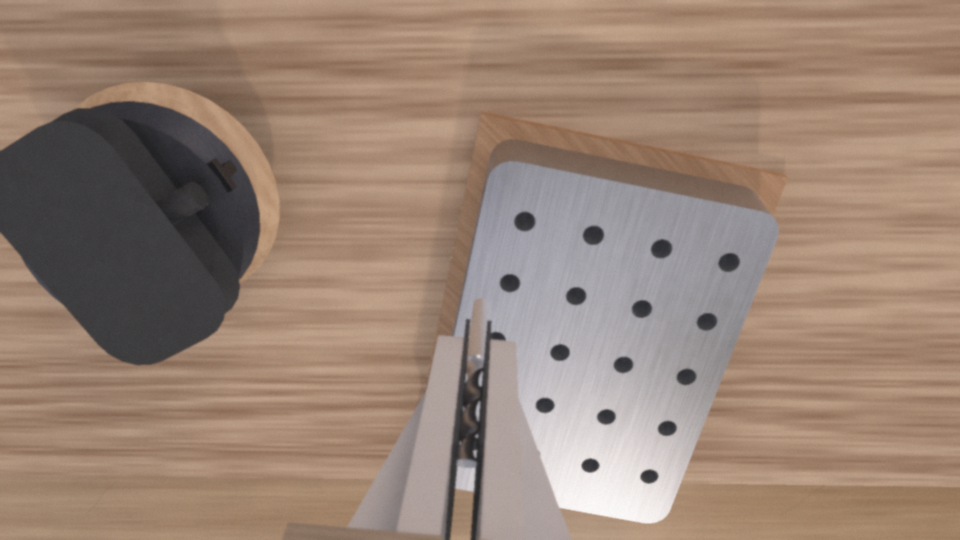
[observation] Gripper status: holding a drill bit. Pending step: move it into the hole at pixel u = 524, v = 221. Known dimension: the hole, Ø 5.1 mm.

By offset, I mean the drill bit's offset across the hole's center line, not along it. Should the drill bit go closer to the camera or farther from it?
Closer
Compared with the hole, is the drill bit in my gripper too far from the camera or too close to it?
It's too far from the camera.
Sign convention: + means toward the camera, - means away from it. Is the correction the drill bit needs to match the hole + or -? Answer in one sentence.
The correction is +.
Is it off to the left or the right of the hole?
left
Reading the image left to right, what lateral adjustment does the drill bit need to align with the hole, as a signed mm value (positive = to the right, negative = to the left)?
+9 mm
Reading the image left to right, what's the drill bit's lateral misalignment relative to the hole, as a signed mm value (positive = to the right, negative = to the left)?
-9 mm
